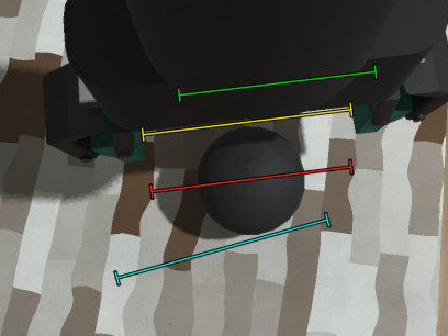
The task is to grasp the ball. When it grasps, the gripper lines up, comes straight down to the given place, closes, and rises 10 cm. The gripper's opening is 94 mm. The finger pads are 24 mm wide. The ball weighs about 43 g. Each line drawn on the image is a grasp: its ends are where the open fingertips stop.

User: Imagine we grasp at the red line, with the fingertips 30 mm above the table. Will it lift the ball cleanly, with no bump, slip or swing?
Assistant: Yes
